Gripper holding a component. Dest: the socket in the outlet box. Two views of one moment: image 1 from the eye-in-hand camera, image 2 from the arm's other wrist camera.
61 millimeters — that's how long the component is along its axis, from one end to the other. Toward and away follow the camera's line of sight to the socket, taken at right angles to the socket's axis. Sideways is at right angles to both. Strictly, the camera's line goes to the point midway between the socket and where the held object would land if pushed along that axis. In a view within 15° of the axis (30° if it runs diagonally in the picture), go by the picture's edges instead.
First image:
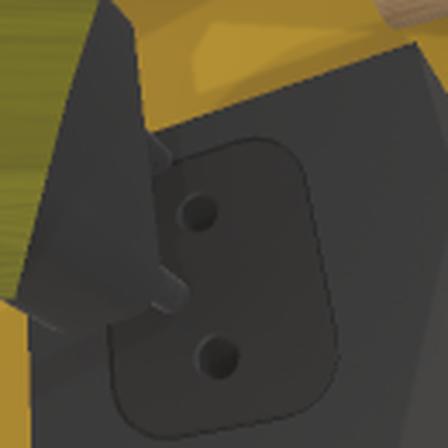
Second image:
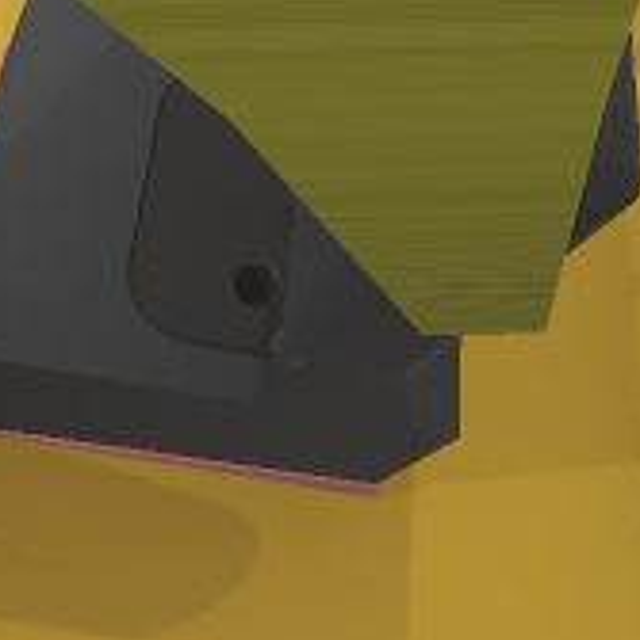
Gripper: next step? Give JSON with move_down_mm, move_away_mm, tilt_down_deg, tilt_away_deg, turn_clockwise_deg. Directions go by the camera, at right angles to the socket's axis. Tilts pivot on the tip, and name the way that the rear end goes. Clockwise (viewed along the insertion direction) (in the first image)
{"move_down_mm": 2.3, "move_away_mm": -8.4, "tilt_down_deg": 1, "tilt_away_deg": 2, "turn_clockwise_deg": 0}
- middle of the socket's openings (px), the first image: (206, 281)
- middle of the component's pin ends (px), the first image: (166, 227)
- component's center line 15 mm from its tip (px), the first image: (112, 181)
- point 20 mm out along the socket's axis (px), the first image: (127, 223)
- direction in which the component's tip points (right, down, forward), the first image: [0.54, 0.45, 0.72]
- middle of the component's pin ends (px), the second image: (296, 272)
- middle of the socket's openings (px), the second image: (266, 210)
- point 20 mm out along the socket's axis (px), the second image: (335, 133)
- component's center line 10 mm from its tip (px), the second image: (328, 236)
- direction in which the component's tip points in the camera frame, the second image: [-0.49, 0.49, 0.72]
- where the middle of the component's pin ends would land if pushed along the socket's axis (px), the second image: (291, 277)
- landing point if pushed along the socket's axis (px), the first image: (171, 232)
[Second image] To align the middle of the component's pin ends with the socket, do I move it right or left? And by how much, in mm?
left, 7.5 mm
